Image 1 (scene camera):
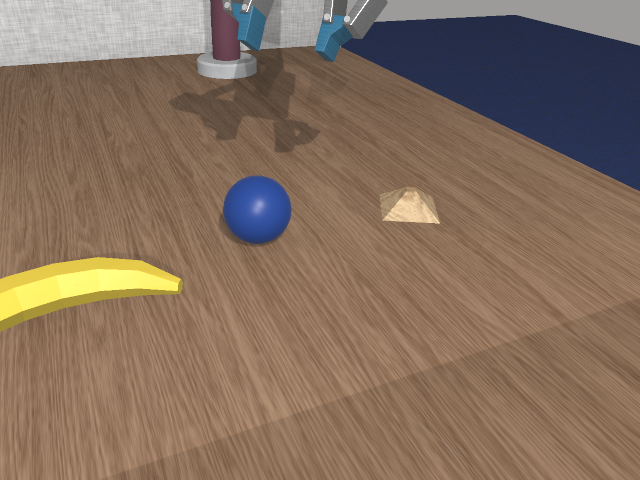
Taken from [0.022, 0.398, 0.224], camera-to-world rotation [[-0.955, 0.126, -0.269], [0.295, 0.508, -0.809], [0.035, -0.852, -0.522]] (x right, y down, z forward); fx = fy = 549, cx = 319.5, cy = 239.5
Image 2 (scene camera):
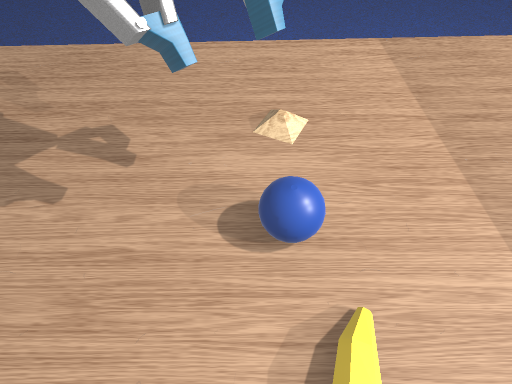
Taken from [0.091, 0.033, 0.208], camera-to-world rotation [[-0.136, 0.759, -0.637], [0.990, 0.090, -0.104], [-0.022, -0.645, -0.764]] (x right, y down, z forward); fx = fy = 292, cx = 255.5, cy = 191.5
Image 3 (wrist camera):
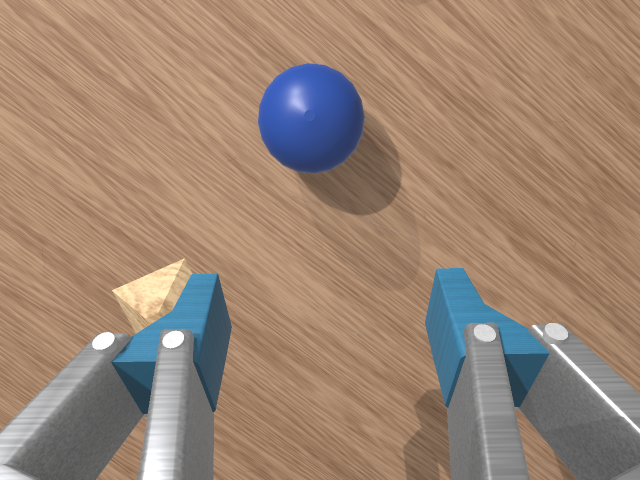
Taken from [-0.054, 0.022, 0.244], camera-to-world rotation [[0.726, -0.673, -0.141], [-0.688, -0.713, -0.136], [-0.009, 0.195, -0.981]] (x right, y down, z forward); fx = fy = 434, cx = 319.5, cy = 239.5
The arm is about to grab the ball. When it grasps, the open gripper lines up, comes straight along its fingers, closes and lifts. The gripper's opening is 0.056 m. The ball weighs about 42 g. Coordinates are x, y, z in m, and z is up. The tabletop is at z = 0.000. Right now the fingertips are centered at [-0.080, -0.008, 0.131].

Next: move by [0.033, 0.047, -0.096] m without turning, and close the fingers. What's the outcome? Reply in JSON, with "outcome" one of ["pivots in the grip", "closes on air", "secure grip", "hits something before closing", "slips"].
{"outcome": "secure grip"}

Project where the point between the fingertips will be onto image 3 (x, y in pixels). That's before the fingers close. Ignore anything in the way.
[309, 114]

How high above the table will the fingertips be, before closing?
0.035 m
